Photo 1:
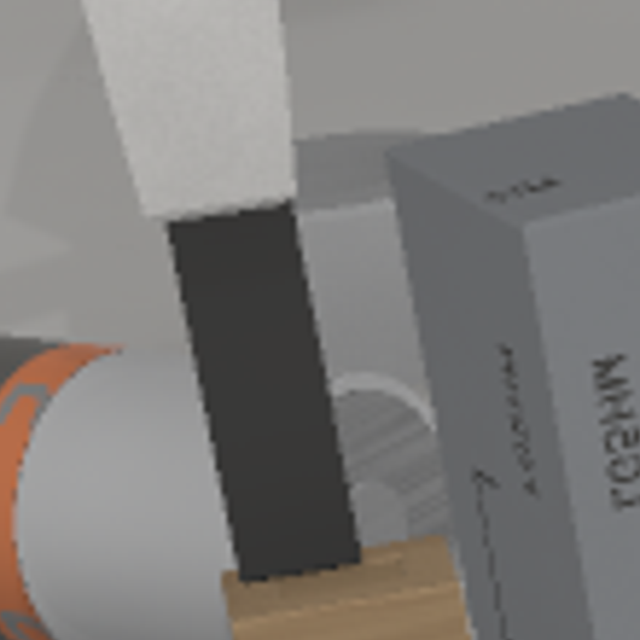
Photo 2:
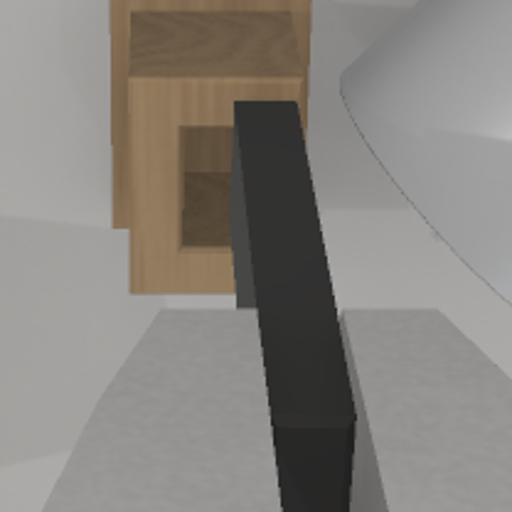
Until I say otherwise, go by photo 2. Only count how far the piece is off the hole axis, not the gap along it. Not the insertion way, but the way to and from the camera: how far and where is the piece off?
2.7 mm too close to the camera

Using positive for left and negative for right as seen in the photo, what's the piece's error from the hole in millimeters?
-4.5 mm

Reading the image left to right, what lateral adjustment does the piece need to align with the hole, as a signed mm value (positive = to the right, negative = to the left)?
-4.5 mm

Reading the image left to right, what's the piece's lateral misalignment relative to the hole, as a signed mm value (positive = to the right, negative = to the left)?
+4.5 mm
